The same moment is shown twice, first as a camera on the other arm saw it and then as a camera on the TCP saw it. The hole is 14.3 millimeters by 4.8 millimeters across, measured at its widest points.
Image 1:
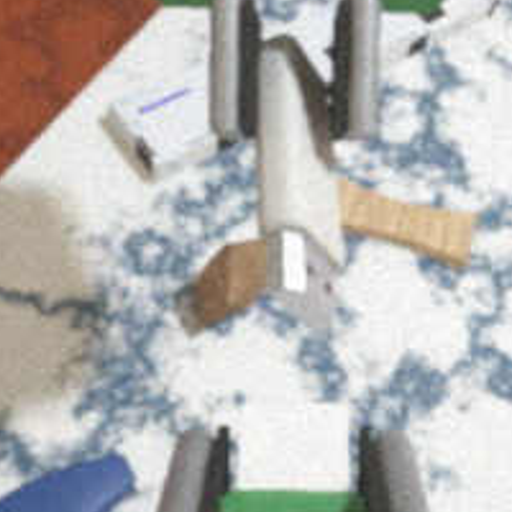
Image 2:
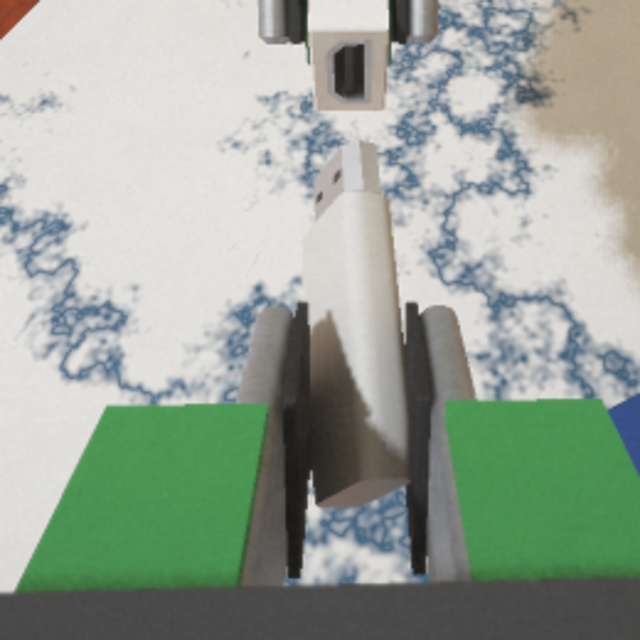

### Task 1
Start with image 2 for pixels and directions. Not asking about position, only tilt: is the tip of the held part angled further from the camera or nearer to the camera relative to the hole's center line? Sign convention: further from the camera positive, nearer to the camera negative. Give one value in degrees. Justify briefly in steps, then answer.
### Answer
If it were straight, the held part would be seen about 59° from end-on
It's seen about 57° from end-on
Its rear end leans 59 - 57 = 2° nearer to the camera, so its tip points further from the camera
Answer: 2

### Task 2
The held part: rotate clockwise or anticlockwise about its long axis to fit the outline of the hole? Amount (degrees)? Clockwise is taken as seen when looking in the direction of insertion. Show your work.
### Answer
Across its tip, its midline runs from [326, 162] to [354, 167]
Matched to the hole, that would run from [325, 165] to [356, 164]
So it's rolled about 26° clockwise
Answer: Anticlockwise, 26°

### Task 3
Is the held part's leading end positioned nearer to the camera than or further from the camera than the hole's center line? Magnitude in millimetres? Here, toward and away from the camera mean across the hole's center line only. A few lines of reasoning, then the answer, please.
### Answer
Image 2: tip at [340, 165], hole at [349, 73]
Image 1: tip at [305, 311], hole at [294, 435]
Let g be the gap along the axis, d the offset away from image 2's camera, and s the offset to the right in image 2
s ≈ -1.4 mm
In image 2 it looks 13.3 mm out along the axis: 0.79 g + 0.61 d = 13.3
In image 1 it looks 16.4 mm out along the axis: 0.94 g - 0.34 d = 16.4
Solving: g = 17.3 mm, d = -0.5 mm
Answer: Nearer, 0.5 mm

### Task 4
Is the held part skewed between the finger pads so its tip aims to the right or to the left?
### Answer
Left
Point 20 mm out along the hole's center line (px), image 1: [295, 296]
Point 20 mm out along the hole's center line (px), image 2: [350, 183]
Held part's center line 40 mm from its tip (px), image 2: [359, 452]
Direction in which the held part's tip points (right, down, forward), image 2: [-0.09, -0.81, 0.58]
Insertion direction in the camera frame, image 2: [-0.04, -0.83, 0.56]
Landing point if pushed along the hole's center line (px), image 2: [340, 71]
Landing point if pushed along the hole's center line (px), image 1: [305, 433]

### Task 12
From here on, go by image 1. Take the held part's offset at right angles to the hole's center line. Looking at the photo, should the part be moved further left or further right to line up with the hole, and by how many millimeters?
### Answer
Further left, 1.4 mm

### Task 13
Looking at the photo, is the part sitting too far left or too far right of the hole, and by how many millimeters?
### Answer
Too far right, 1.4 mm

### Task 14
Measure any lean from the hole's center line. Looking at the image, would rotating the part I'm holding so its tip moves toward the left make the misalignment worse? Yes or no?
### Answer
No
